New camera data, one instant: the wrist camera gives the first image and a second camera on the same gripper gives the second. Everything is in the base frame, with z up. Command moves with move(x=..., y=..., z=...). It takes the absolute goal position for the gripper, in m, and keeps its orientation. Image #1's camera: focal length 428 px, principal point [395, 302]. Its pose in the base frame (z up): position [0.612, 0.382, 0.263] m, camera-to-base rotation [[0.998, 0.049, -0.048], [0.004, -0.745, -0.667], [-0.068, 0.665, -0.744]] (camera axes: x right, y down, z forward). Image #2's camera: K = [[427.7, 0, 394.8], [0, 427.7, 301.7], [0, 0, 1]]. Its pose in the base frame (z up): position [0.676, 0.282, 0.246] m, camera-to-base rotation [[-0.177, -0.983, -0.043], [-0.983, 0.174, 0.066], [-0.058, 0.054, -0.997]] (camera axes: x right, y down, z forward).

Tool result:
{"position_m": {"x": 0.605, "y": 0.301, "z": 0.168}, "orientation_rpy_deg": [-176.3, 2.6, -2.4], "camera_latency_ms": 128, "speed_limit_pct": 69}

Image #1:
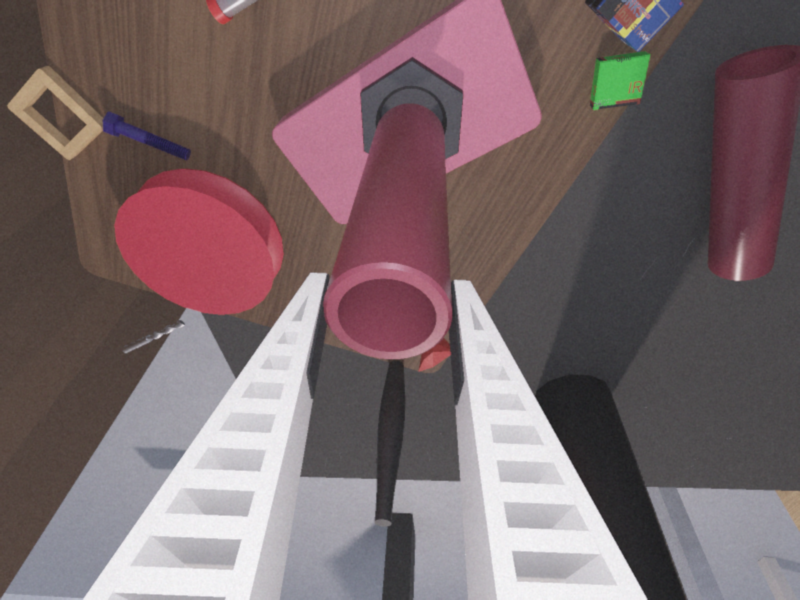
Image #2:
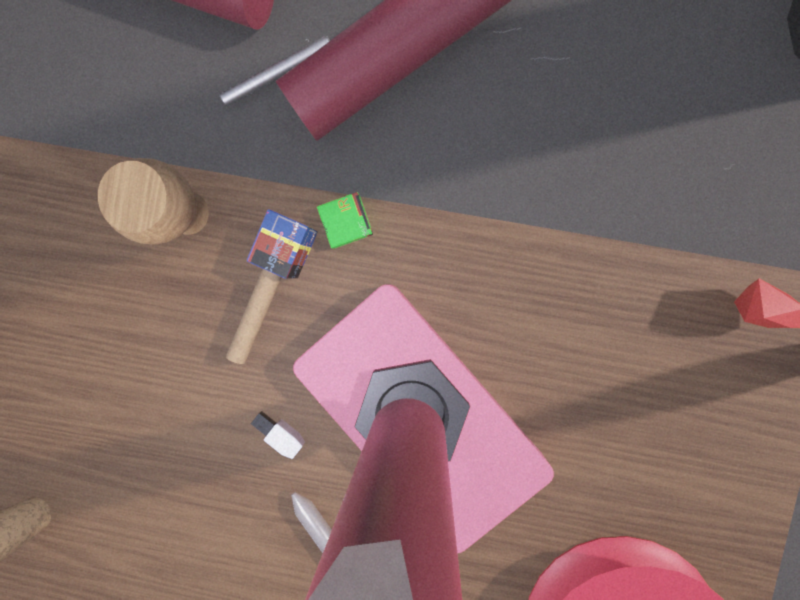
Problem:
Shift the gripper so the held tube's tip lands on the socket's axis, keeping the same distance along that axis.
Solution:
move(x=0.605, y=0.300, z=0.168)
